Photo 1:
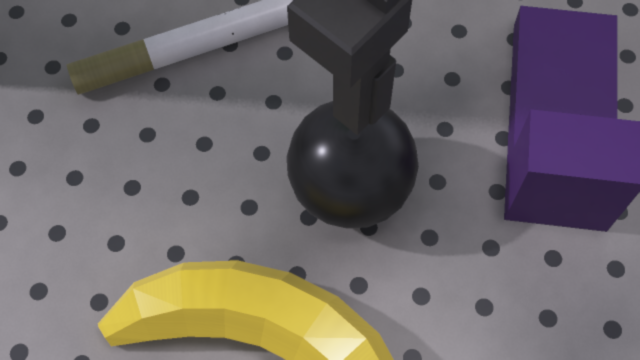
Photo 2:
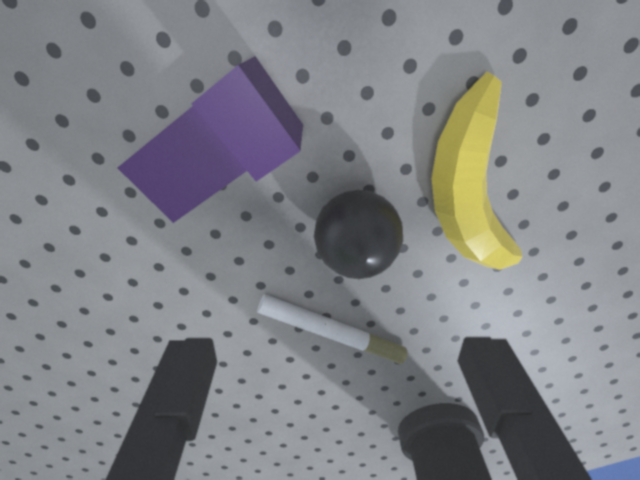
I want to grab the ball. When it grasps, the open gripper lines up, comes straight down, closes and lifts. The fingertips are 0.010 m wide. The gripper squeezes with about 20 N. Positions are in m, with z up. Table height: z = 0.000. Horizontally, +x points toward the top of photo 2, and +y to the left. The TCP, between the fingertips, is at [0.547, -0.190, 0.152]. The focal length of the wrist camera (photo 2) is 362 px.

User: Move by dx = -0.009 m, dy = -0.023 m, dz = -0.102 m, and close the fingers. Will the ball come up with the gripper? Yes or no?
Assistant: No
